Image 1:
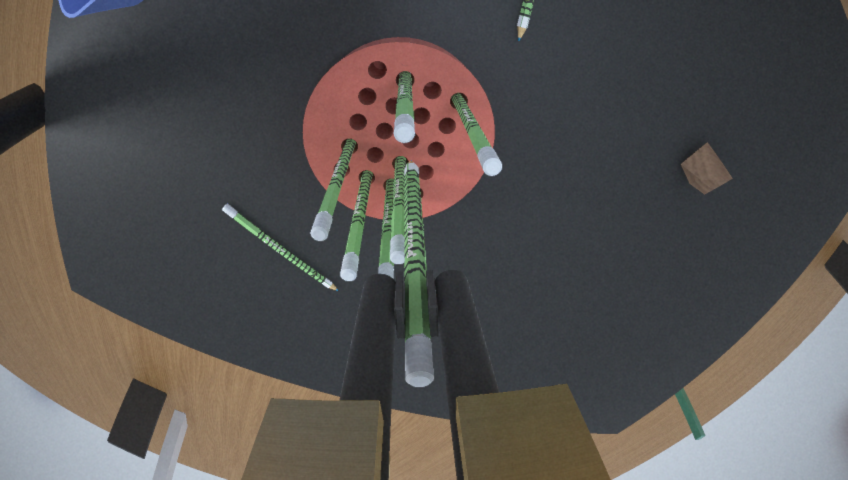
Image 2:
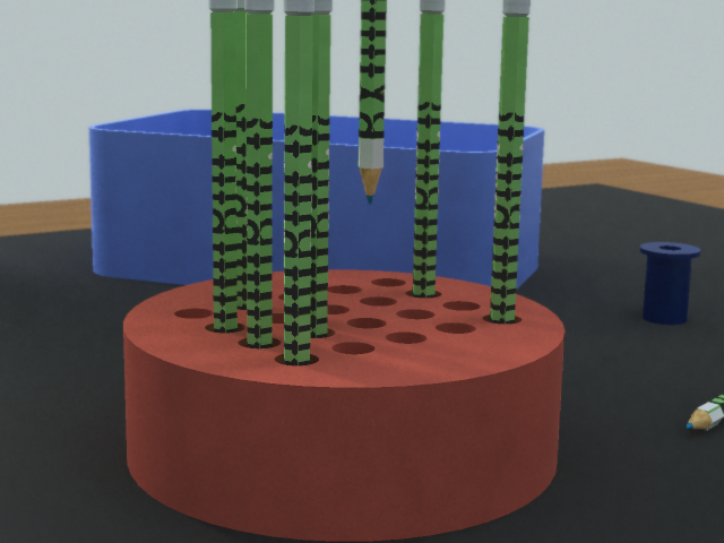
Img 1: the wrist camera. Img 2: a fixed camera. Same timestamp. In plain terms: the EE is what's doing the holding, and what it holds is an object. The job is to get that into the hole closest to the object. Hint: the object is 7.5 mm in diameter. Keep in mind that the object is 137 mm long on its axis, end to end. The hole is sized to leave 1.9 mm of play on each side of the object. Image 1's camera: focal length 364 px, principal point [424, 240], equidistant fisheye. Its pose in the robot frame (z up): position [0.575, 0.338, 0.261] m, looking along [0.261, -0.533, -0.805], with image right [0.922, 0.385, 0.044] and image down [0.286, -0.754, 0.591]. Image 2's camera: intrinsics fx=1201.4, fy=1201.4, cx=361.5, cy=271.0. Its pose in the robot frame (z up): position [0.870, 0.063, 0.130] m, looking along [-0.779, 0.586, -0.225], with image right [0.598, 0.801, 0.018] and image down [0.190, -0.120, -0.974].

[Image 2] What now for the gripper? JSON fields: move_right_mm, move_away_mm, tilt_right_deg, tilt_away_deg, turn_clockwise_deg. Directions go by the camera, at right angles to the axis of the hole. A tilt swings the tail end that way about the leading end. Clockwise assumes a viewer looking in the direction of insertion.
{"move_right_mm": -0.2, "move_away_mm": -0.5, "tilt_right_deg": 0, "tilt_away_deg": 0, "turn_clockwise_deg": 0}
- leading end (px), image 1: [411, 160]
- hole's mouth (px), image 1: [410, 140]
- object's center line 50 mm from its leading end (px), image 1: [412, 206]
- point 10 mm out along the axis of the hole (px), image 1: [410, 145]
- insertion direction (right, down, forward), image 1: [-0.04, -0.59, 0.81]
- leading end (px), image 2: [369, 203]
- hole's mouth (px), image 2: [366, 323]
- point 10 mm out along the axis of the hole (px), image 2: [367, 288]
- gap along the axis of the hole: 34 mm
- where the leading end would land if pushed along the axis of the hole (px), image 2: [367, 322]
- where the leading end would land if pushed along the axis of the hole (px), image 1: [410, 139]
